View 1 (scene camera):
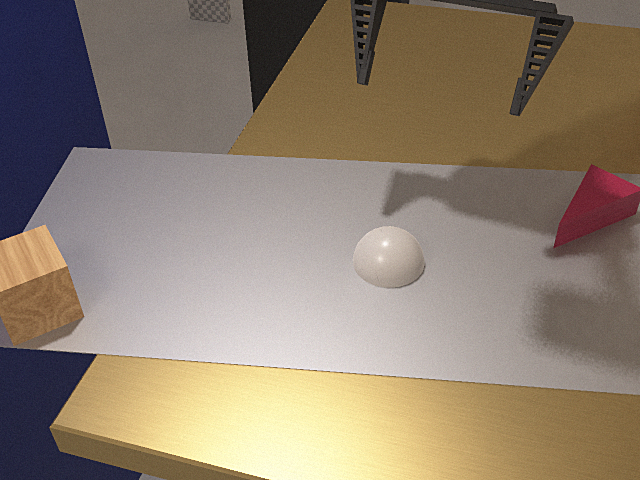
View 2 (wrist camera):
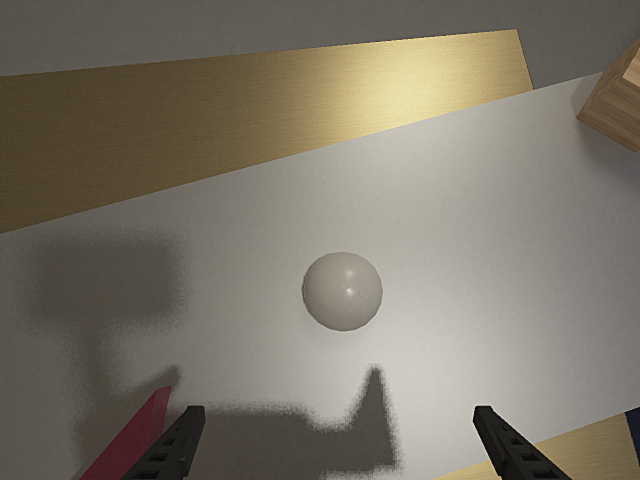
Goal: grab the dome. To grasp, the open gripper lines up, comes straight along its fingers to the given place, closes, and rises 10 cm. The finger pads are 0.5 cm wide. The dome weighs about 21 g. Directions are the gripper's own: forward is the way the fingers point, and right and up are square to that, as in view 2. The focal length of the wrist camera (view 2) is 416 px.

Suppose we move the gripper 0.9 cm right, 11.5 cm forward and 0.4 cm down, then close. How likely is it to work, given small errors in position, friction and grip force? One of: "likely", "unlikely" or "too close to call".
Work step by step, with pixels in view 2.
Open fingertips: [265, 283] and [422, 284]
Their height above the table: 0.6 cm
Way in: clear.
The fingers overlap it by 2.2 cm from their tips.
Width at the pads: 4.9 cm
Once gripped, the pads press on it about 15° from head-on.
Weight: about 21 g
Center of mass: [344, 289]
The pads can hold that.
Answer: likely
